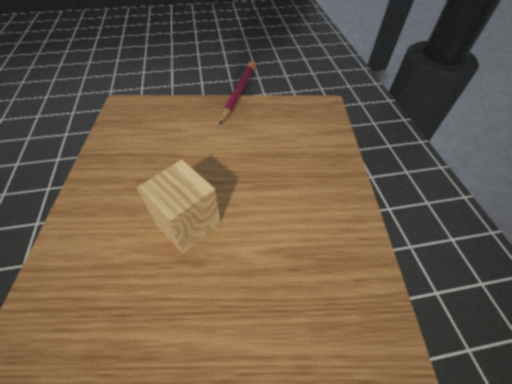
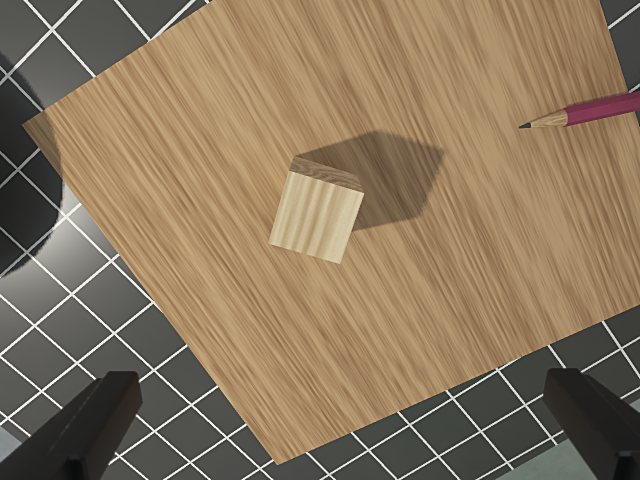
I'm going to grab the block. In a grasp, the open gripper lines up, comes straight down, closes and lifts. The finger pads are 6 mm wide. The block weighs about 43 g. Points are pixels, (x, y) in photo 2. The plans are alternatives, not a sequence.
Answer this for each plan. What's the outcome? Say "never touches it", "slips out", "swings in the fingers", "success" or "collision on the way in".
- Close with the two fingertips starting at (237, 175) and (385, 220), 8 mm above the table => success
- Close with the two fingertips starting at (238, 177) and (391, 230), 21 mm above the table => success
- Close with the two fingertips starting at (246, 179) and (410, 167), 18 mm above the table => slips out
